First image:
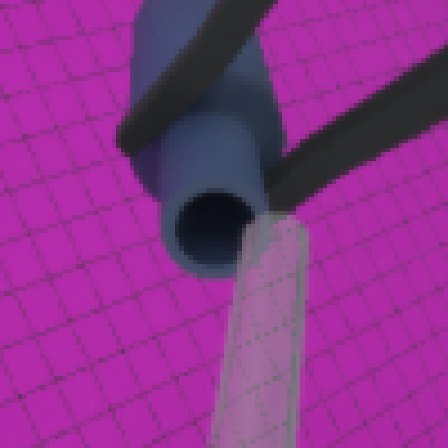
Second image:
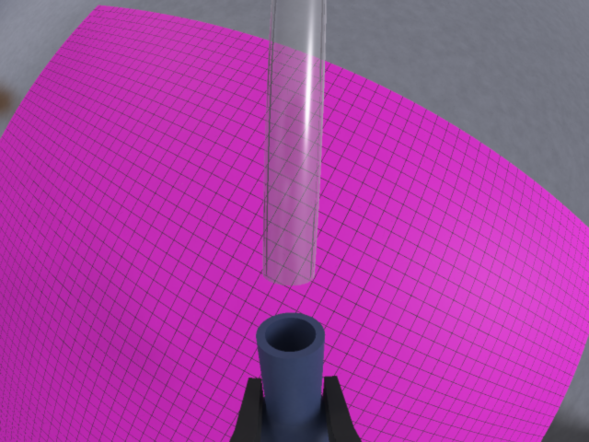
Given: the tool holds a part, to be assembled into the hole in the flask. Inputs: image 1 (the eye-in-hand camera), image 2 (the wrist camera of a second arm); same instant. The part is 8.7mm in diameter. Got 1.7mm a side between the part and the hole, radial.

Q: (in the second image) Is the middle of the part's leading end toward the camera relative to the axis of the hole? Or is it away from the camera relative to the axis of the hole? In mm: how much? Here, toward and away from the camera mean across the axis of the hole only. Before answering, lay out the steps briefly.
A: The second image: tip at x=288, y=274, hole at x=290, y=333
The first image: tip at x=276, y=242, hole at x=216, y=229
Let g be the gap along the axis, d the offset away from the second image's camera, and s the offset to the right in the second image
s ≈ 0.1 mm
In the second image it looks 10.1 mm out along the axis: 0.73 g + 0.68 d = 10.1
In the first image it looks 7.6 mm across the axis (right is positive): -0.77 d - 0.64 s = 7.6
Solving: g = 23.1 mm, d = -10.0 mm
=> toward, 10.0 mm

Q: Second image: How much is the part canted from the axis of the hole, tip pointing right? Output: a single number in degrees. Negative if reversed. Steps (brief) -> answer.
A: Tip at x=288, y=274
30 mm back along its center line: x=295, y=88
If it were straight, that would be at x=283, y=85
The difference has a component of 12.4 px right
At about 6.84 px/mm, that's 12.4 / 6.84 = 1.8 mm
Its back end leans asin(1.8 / 30) = 3° that way, so its tip points left
=> -3

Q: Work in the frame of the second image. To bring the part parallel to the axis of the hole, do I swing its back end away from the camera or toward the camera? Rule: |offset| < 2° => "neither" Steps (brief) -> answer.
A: Tip at x=288, y=274
30 mm back along its center line: x=295, y=88
If it were straight, that would be at x=283, y=85
The difference has a component of 1.9 px away from the camera
At about 0.53 px/mm, that's 1.9 / 0.53 = 3.6 mm
Its back end leans asin(3.6 / 30) = 7° that way, so its tip points toward the camera
=> toward
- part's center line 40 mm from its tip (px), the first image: x=257, y=398
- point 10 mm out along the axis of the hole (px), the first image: x=218, y=255
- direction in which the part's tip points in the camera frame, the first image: [0.11, -0.35, 0.93]
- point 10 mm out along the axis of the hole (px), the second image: x=289, y=300
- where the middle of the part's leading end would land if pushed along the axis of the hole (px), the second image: x=291, y=364
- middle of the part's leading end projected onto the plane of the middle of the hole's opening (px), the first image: x=263, y=182

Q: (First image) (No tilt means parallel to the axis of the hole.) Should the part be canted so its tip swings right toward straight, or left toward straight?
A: Left
